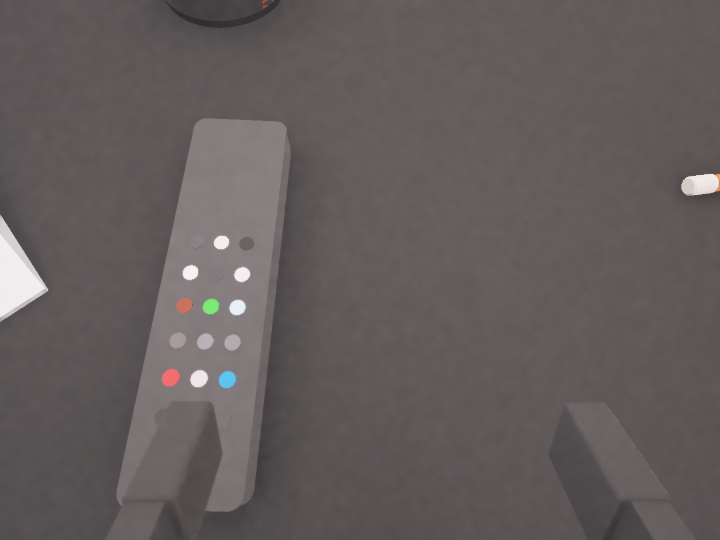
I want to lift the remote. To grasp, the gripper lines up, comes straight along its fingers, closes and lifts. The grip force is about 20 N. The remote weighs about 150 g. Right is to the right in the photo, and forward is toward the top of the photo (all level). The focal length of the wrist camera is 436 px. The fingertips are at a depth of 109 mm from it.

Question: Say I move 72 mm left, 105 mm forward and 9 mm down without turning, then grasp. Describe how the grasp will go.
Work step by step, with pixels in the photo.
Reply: Open fingertips: (56, 112) and (295, 116)
Their height above the table: 86 mm
Way in: clear.
Between the pads: nothing. They close 79 mm to the side of it.
Answer: The fingers miss it, and close on air.

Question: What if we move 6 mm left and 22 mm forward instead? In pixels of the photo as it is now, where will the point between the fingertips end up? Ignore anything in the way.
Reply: (363, 340)

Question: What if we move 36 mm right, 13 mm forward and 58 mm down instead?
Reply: (469, 397)

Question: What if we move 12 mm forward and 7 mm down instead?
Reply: (385, 383)

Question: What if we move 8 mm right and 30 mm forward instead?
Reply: (416, 312)
